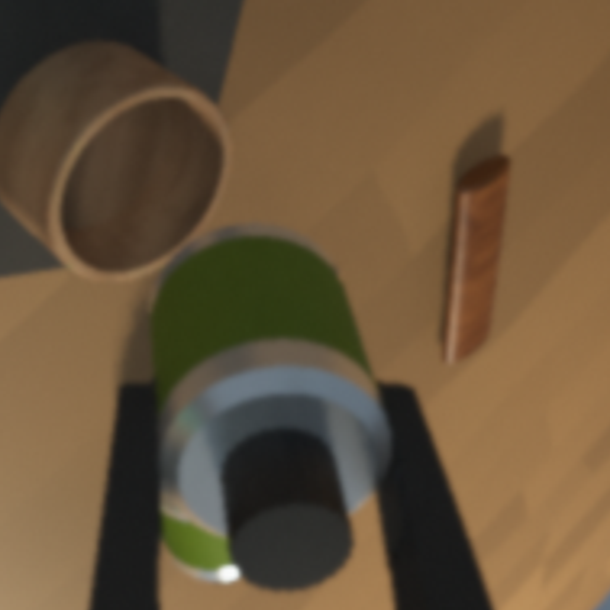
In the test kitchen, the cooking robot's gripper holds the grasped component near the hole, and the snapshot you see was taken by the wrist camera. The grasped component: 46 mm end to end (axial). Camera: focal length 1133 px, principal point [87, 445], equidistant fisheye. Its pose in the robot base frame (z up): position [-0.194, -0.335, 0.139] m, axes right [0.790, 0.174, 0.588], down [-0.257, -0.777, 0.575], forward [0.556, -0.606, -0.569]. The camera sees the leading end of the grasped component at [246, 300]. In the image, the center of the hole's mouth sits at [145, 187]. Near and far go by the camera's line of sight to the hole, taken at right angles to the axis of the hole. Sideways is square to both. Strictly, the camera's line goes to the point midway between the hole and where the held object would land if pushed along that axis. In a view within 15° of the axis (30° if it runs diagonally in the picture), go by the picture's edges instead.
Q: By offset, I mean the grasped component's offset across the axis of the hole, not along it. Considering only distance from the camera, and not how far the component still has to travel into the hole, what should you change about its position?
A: Move it closer to the camera
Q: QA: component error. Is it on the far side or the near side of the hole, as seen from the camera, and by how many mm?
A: Far side, 4.0 mm
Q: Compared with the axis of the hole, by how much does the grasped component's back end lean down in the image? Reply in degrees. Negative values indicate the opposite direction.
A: +20
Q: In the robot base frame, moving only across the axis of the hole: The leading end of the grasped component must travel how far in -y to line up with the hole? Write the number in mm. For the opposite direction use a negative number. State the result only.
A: -5.1
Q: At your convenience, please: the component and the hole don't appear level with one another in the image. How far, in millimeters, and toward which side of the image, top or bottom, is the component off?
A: Toward the bottom, 3.3 mm
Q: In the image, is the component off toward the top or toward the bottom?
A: Bottom
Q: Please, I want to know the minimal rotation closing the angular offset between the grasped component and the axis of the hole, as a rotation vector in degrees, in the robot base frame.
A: [-3, 32, 0]
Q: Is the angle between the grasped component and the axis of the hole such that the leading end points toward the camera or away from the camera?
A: away
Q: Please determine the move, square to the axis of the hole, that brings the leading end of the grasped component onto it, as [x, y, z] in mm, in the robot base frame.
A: [-1.4, 5.1, -0.1]
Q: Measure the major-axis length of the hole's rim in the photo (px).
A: 196
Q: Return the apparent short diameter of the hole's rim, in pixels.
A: 139
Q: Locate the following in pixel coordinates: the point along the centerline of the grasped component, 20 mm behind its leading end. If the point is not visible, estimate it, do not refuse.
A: [263, 392]
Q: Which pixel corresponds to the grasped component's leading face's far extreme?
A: [290, 353]
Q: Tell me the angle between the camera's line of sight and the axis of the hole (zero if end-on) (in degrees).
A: 45
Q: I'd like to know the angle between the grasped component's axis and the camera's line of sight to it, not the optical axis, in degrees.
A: 34
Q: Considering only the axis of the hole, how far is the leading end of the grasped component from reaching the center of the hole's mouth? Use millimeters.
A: 24.3 mm
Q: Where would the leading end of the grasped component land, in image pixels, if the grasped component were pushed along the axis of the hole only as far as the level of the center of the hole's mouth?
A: [145, 216]
